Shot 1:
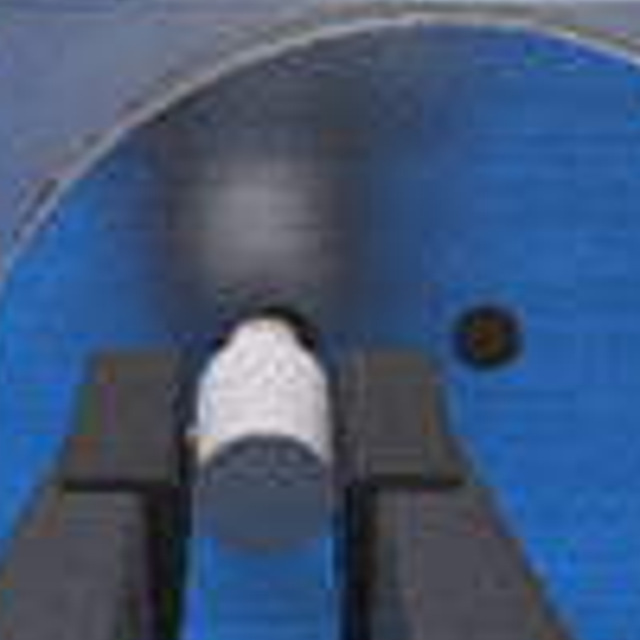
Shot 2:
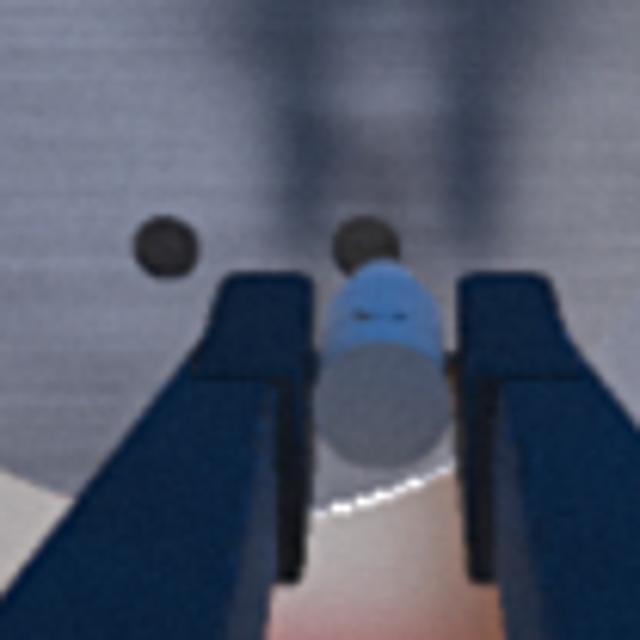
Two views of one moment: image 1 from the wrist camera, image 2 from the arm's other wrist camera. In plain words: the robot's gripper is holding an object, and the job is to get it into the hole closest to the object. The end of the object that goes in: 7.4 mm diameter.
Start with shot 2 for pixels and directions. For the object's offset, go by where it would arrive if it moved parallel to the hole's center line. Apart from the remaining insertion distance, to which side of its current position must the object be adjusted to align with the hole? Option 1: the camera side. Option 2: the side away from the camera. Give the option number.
1

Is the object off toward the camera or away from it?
away

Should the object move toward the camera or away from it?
toward

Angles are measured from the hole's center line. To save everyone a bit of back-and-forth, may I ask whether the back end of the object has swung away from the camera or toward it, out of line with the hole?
Toward

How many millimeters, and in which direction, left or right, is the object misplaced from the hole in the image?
2.1 mm, right
